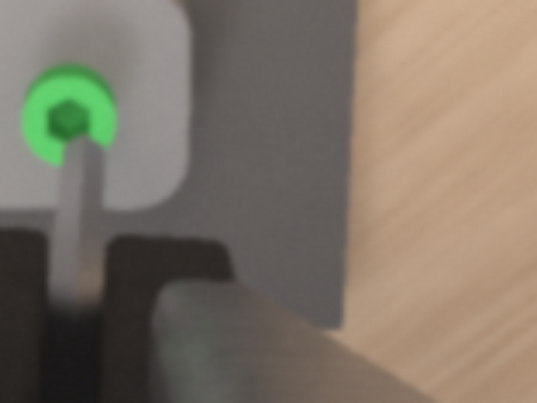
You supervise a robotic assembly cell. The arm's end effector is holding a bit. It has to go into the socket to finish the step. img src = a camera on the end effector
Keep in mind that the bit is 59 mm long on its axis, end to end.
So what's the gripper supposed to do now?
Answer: Turn the bit 3° counterclockwise, as seen from its tail end. Move the bit 1.5 mm left and 0.7 mm away from the camera. Then slide it straight in.
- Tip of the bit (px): (83, 155)
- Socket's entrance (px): (68, 122)
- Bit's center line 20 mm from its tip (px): (78, 243)
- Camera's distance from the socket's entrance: 14.6 cm
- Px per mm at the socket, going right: 11.1
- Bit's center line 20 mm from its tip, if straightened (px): (79, 243)
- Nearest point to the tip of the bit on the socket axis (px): (65, 163)
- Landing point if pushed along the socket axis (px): (85, 115)
